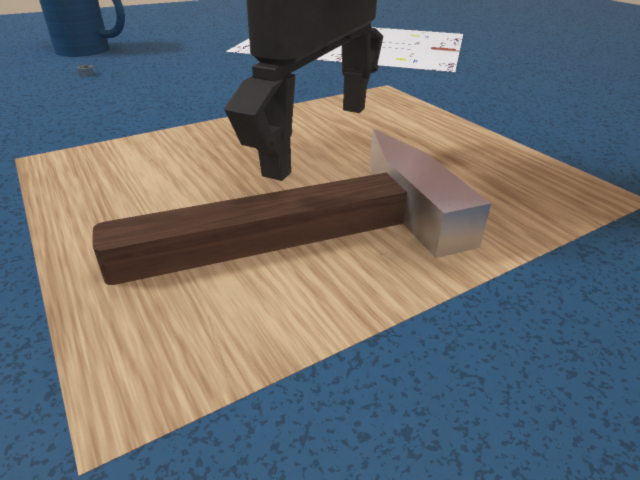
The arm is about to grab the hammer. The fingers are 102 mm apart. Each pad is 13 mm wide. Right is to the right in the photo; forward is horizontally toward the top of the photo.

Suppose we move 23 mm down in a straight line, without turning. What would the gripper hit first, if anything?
The hammer
